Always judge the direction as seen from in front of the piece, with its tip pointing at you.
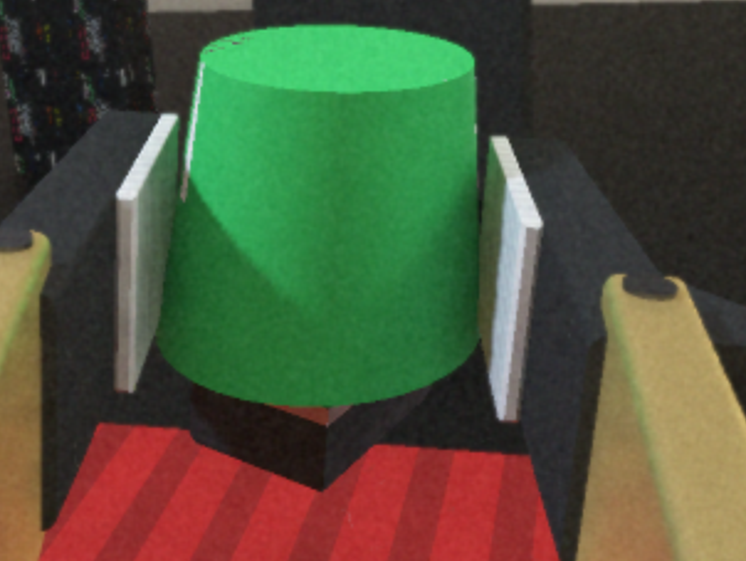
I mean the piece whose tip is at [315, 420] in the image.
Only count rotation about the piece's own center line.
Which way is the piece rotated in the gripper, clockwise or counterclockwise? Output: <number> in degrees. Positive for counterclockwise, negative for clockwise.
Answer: 28.4

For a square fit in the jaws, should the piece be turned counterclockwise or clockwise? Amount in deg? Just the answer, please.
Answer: 28.4° clockwise
